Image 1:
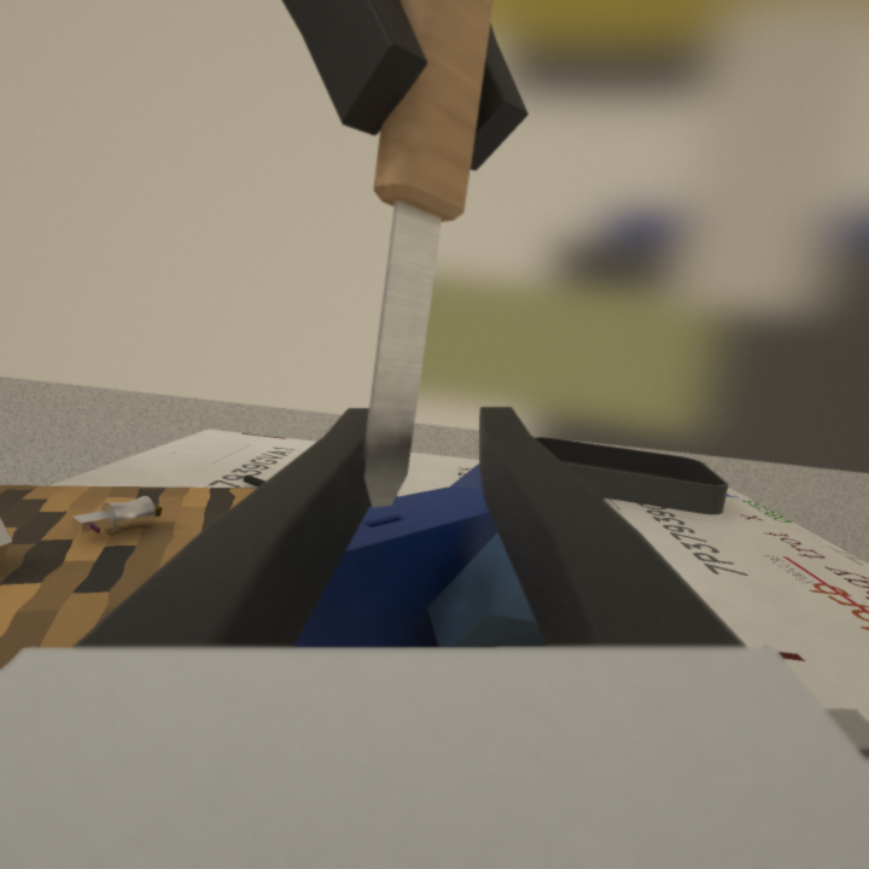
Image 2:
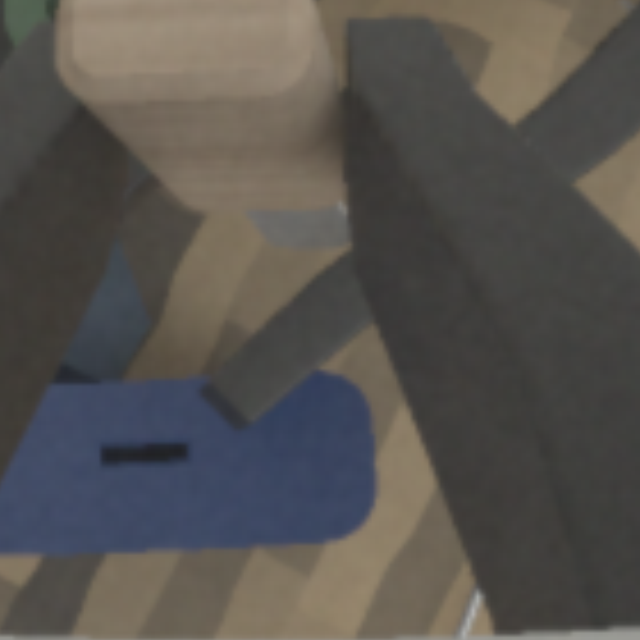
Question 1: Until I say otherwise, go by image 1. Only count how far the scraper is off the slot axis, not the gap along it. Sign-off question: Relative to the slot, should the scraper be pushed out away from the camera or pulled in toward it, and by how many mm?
Out away from the camera, 48.4 mm
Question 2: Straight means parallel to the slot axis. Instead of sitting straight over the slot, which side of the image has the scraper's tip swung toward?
Left
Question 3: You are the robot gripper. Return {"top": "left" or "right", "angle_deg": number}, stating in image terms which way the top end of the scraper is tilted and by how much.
{"top": "right", "angle_deg": 2}
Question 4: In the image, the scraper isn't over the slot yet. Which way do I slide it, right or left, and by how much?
Right, 1.8 mm
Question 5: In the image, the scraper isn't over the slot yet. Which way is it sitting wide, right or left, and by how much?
Left, 1.8 mm
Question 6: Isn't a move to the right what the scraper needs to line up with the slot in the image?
Yes
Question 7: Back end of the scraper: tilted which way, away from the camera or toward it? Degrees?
Away from the camera, 3°
